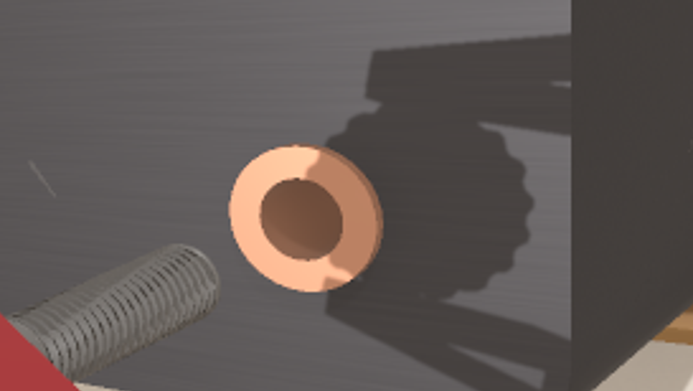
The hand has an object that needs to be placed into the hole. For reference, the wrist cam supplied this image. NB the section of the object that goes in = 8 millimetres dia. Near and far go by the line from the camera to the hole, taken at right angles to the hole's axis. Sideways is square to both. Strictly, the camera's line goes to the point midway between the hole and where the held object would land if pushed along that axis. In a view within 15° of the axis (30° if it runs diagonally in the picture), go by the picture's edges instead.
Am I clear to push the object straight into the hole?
Yes. It's lined up and straight, so guide it straight in.

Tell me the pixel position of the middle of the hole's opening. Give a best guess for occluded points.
(300, 219)

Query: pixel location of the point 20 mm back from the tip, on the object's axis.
(62, 339)

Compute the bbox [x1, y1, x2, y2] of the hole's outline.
[259, 178, 342, 260]

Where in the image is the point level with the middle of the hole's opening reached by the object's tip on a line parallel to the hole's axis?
(301, 221)

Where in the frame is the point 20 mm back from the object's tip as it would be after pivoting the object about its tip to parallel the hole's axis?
(62, 345)

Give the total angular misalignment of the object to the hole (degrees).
2 degrees
